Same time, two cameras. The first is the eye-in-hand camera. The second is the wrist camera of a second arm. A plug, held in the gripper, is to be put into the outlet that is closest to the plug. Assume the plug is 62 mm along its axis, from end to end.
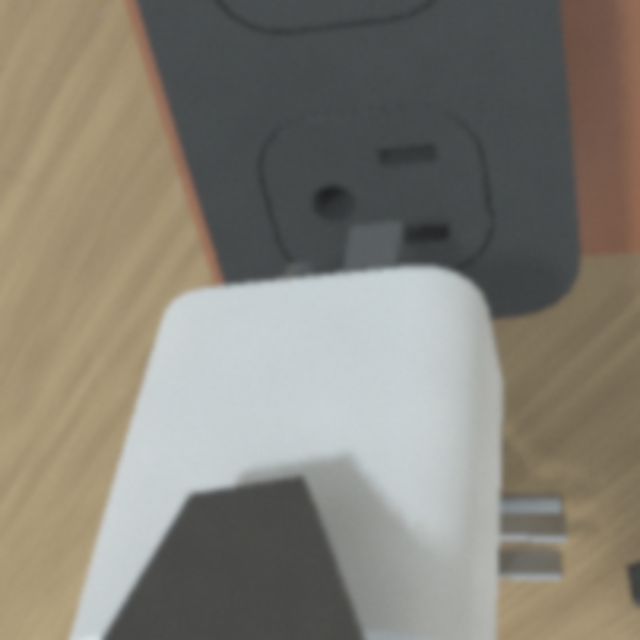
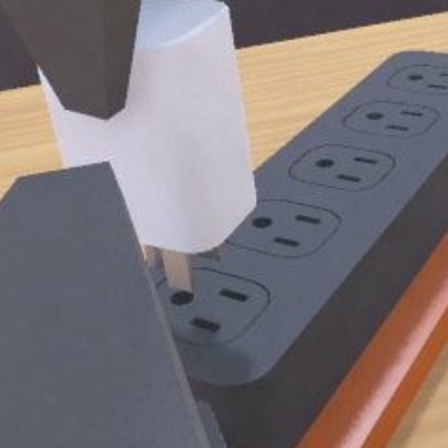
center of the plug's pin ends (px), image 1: (348, 268)
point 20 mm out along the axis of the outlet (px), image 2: (192, 232)
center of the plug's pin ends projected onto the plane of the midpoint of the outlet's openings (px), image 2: (183, 306)
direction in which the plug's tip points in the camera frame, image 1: [0.08, -0.72, 0.69]
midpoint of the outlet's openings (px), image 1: (376, 199)
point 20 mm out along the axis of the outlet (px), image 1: (364, 295)
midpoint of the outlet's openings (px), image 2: (201, 304)
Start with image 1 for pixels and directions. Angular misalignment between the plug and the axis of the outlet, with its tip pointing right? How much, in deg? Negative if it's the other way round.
1
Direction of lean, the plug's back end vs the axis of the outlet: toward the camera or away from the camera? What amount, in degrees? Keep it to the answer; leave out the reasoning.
away, 3°
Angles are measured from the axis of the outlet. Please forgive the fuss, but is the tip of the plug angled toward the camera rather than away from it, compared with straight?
Yes
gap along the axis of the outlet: 10.9 mm
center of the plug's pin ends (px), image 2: (178, 268)
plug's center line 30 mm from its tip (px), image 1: (319, 452)
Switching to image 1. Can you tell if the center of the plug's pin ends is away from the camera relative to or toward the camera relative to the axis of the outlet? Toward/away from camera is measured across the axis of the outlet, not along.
away
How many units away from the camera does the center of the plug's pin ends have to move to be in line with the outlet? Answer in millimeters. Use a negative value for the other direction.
-3.6
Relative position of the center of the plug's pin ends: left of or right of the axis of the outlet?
left
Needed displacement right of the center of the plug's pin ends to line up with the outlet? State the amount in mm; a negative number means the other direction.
2.4
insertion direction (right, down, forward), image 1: [0.06, -0.68, 0.73]
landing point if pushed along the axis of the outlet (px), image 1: (355, 218)
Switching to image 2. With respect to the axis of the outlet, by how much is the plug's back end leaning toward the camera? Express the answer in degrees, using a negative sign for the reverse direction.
1
